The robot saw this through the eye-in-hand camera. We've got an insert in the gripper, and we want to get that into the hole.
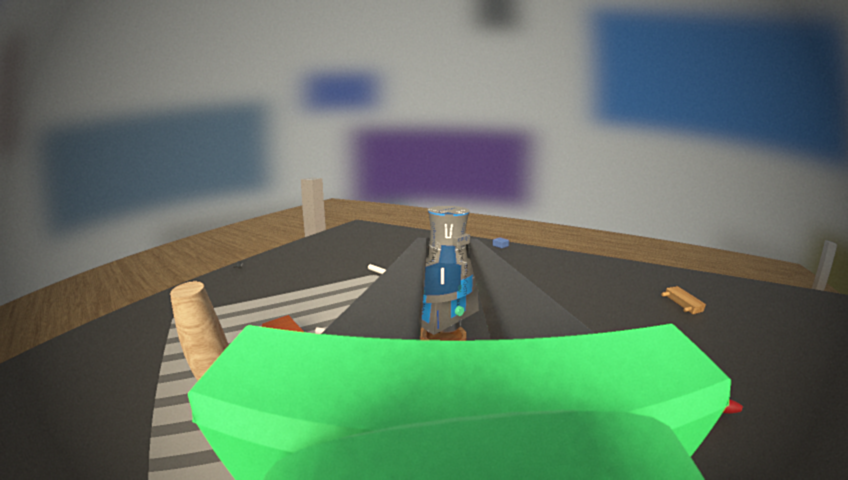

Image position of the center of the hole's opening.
(444, 334)
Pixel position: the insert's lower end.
(444, 324)
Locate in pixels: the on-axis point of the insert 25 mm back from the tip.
(446, 290)
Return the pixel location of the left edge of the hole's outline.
(426, 333)
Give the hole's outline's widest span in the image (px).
36
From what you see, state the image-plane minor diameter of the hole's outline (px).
20
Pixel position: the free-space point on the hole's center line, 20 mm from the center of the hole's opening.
(445, 308)
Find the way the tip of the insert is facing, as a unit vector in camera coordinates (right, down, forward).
[-0.01, 0.96, 0.29]
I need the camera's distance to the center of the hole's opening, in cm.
21.3 cm
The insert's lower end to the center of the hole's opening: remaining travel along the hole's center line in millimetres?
8.1 mm
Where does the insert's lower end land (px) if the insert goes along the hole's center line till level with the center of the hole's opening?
(444, 334)
